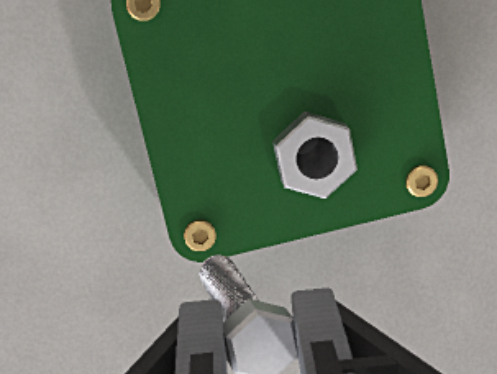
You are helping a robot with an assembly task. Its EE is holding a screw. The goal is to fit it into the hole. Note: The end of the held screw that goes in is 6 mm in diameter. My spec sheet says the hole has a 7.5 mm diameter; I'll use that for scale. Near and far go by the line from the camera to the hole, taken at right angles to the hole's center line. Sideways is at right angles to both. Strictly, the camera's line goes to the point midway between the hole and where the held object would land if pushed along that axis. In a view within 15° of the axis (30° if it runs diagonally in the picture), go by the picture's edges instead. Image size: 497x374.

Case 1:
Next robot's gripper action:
Tilt the screw's back end 5.3° left, pivoting on its tip. Shift the screw 2.3 cm right and 0.3 cm towards the camera. Then push it straight in.
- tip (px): (217,271)
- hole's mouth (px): (317,158)
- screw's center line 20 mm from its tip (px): (243,313)
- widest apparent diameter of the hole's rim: 43 px
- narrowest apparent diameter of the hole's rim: 41 px
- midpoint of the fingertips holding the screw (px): (258,323)
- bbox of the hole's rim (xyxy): [296, 137, 338, 179]
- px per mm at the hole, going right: 5.7
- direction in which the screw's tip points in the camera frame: [-0.20, -0.31, 0.93]
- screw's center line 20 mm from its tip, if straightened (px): (229,315)
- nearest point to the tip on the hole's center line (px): (342,191)
